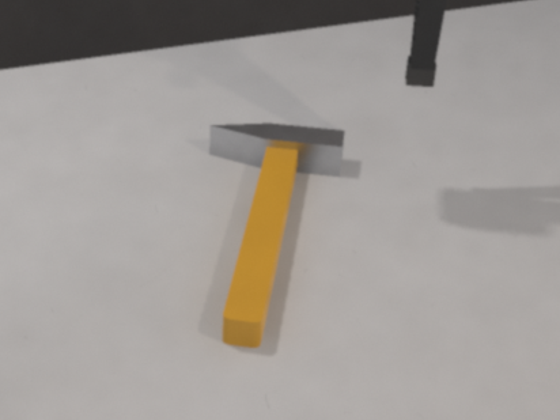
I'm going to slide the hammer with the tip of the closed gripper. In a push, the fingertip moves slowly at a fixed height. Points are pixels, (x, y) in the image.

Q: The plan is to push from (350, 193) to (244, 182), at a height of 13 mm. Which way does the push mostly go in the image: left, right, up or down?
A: left

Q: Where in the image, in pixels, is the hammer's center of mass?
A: (285, 157)

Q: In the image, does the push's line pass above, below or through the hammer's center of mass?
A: Below it

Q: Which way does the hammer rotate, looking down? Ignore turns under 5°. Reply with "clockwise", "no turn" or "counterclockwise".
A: clockwise
